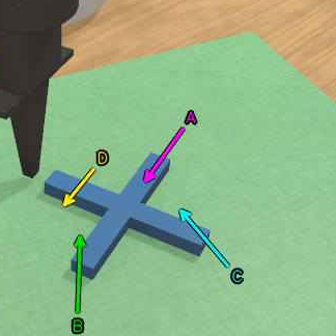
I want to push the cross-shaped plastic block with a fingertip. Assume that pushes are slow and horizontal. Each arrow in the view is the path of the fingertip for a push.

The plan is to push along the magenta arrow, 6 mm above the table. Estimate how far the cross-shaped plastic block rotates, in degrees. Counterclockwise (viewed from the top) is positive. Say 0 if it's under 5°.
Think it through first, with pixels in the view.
The push goes from [182, 129] to [145, 180].
In the view, it goes mostly down.
The center of mass is at [124, 211].
The push's line passes through the center of mass.
Pushing down, through the center of mass, slides it with almost no turn.
Answer: 0
